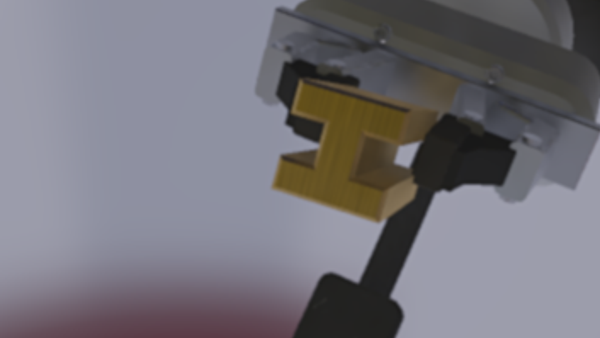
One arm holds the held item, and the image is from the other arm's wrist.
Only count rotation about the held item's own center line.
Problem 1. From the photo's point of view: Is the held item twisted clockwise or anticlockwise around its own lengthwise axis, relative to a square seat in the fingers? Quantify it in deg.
5 deg anticlockwise
